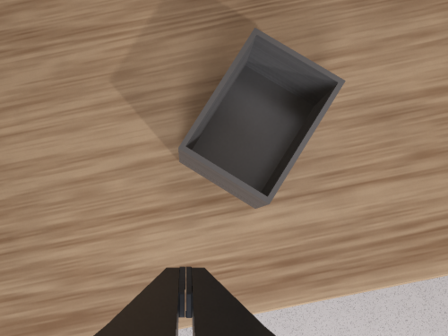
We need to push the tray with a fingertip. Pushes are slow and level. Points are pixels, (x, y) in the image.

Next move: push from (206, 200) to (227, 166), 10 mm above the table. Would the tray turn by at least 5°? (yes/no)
no
